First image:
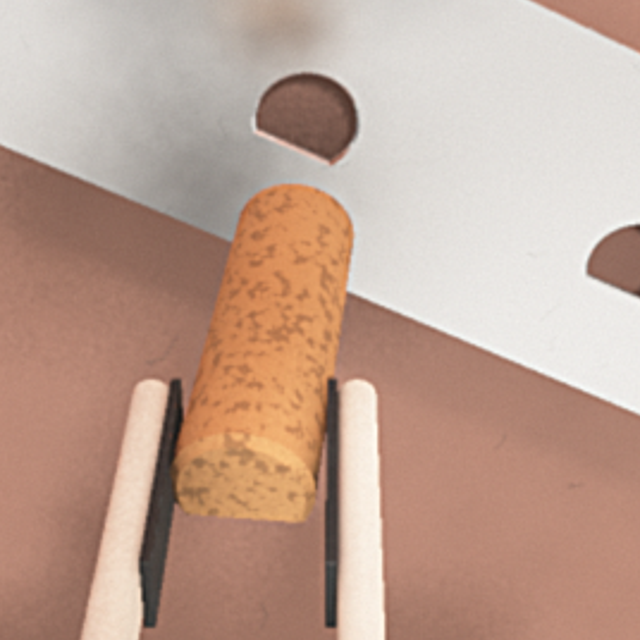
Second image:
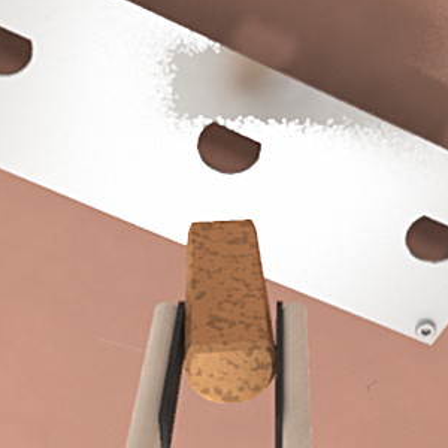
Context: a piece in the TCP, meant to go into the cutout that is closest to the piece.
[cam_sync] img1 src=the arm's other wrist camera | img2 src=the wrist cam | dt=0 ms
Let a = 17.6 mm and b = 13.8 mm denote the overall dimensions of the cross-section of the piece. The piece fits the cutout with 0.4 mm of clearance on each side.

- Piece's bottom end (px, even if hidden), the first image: (296, 227)
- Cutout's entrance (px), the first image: (306, 122)
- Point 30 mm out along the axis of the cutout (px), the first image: (307, 196)
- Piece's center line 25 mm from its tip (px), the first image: (274, 334)
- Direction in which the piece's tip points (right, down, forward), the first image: [0.10, -0.52, 0.85]
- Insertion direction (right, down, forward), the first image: [-0.03, -0.40, 0.92]
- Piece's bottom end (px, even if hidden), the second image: (222, 235)
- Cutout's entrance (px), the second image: (229, 147)
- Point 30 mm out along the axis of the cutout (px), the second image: (219, 205)
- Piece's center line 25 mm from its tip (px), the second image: (225, 288)
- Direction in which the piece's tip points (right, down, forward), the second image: [-0.10, -0.37, 0.92]
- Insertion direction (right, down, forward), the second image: [0.03, -0.50, 0.87]
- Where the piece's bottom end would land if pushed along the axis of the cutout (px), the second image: (235, 149)
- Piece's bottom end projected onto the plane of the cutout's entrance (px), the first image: (296, 118)
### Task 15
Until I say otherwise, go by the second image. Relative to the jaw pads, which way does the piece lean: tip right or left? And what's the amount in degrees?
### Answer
6° left
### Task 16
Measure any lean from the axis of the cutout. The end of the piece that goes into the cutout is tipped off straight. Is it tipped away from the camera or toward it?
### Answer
away
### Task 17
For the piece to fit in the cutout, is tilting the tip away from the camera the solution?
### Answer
No
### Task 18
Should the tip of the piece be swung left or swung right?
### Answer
It should be swung right.
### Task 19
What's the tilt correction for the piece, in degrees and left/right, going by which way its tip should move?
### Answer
6° right
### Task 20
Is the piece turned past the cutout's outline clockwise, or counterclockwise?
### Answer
counterclockwise
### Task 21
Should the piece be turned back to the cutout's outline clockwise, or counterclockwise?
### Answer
clockwise
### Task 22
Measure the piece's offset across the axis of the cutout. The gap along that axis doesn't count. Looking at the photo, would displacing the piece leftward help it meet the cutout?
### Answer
Yes
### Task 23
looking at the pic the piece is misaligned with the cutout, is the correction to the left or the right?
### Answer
to the left
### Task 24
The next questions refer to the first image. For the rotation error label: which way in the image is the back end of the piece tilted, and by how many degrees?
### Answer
Left, 7°
